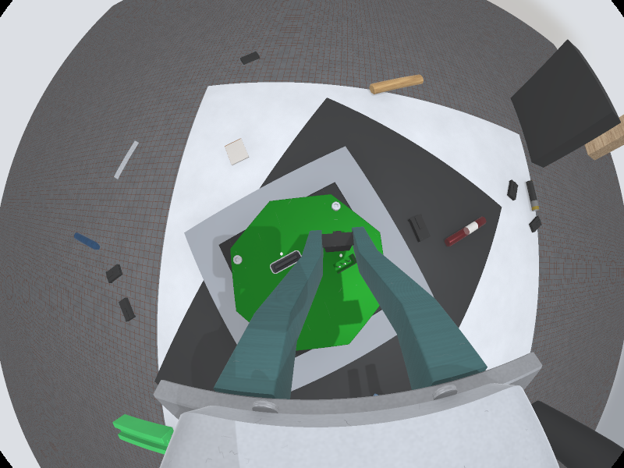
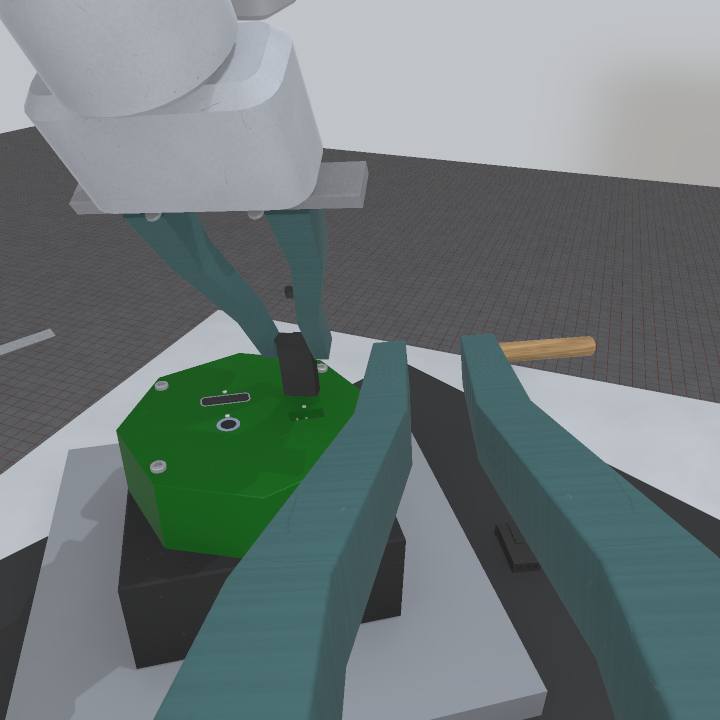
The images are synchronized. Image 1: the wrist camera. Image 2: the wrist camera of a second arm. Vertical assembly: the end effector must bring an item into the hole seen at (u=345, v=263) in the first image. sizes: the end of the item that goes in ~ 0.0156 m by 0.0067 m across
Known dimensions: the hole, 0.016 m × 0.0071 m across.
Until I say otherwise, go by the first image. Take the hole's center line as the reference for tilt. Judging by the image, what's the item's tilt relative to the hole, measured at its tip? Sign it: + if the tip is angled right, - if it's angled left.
6°
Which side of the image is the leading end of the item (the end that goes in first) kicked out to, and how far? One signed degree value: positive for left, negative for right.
-6°
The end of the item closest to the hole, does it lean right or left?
It leans right.
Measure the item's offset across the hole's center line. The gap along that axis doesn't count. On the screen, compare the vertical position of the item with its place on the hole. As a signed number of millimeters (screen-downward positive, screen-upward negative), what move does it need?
+11.2 mm
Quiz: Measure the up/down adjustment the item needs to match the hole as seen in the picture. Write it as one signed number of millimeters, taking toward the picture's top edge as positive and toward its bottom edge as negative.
-11.2 mm
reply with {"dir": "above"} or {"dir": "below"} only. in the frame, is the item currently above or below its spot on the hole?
{"dir": "above"}
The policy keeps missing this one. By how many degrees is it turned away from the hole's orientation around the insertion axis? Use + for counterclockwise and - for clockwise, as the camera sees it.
-25°
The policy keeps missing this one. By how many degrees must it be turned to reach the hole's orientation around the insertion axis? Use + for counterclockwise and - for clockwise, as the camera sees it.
25°
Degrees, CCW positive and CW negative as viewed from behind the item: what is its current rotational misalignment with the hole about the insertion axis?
-25°
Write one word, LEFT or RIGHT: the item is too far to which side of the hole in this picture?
LEFT
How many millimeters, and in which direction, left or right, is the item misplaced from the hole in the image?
5.9 mm, left
